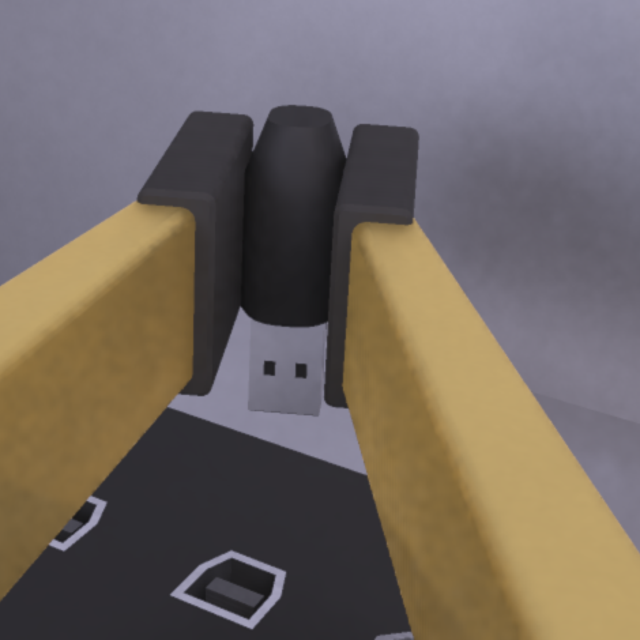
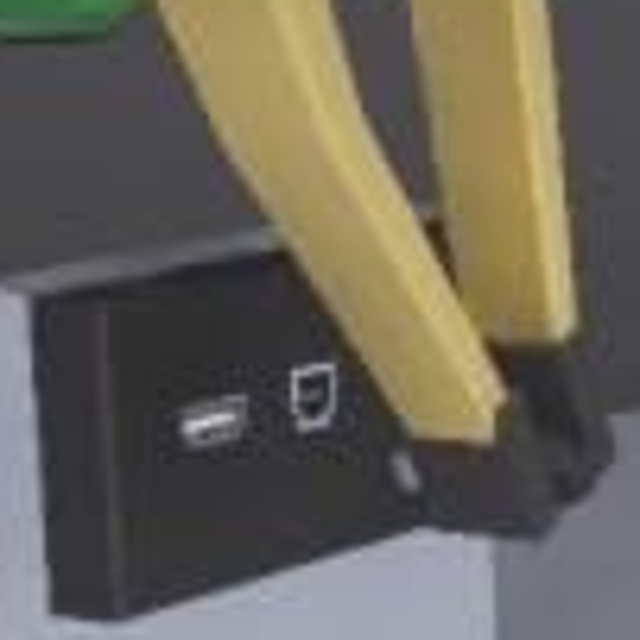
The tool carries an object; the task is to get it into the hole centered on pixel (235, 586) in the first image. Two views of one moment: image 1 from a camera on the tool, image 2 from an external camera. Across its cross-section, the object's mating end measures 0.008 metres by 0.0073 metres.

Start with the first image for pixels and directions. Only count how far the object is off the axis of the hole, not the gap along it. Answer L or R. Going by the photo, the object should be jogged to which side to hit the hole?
L
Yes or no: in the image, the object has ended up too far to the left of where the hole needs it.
No
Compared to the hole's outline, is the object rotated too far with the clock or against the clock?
against
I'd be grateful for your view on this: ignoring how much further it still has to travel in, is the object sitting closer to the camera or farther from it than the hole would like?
farther
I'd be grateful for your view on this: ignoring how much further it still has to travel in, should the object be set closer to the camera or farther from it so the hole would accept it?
closer
